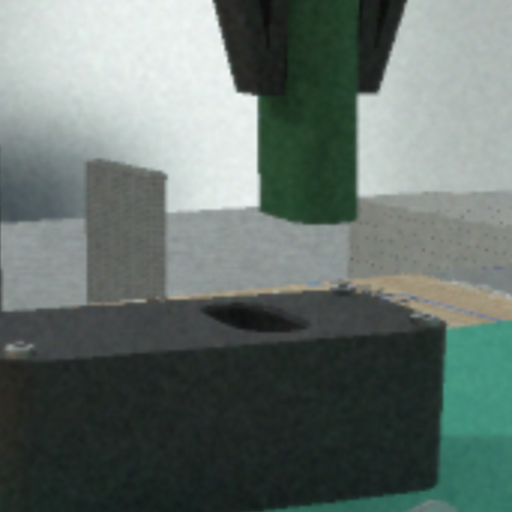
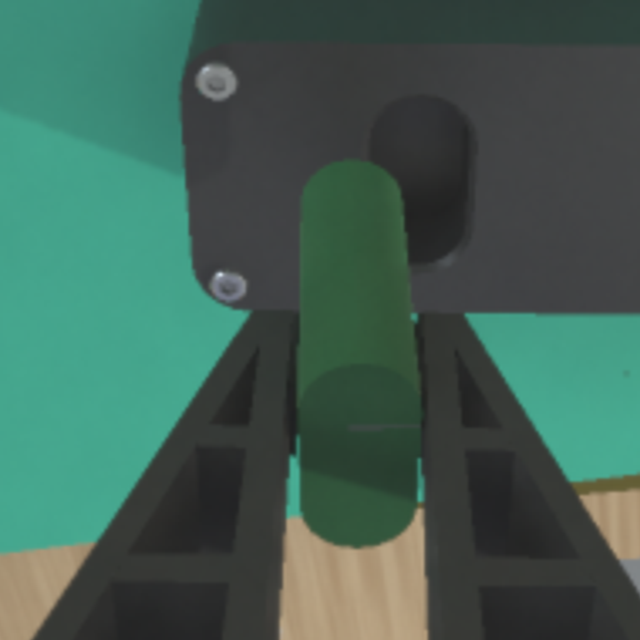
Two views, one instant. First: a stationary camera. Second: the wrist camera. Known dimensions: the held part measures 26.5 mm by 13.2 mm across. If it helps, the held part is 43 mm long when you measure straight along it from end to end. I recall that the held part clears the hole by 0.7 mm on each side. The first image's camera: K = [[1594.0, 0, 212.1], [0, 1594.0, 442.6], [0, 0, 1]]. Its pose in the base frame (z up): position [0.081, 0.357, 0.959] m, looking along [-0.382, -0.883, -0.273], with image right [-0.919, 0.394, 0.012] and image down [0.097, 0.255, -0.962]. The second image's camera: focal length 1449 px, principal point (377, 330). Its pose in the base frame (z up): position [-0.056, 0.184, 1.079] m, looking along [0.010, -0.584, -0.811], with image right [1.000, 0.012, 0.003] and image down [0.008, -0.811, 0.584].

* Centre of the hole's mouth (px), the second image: (418, 188)
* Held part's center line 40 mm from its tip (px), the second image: (358, 443)
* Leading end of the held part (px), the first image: (306, 214)
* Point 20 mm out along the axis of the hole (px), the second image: (422, 263)

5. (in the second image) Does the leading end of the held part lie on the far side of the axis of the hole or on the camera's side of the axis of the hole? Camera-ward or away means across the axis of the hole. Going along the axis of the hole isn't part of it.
Camera's side
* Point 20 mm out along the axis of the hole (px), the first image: (257, 214)
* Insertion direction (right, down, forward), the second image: [0.00, -0.58, 0.81]
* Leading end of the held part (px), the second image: (351, 247)
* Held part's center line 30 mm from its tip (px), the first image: (306, 55)
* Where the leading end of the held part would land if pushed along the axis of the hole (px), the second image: (352, 173)
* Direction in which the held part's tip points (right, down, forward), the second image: [-0.04, -0.59, 0.81]

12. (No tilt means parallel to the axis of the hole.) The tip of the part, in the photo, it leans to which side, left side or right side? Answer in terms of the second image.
left
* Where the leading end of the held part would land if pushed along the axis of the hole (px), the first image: (304, 316)

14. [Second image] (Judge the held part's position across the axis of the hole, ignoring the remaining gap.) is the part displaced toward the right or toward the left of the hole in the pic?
toward the left
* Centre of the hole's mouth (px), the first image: (255, 317)

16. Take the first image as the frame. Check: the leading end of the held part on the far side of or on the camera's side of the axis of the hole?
Far side

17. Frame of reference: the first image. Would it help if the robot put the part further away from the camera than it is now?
No

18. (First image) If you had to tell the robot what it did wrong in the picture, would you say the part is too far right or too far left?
I'd say it's too far right.

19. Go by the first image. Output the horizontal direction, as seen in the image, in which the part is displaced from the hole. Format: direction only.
right
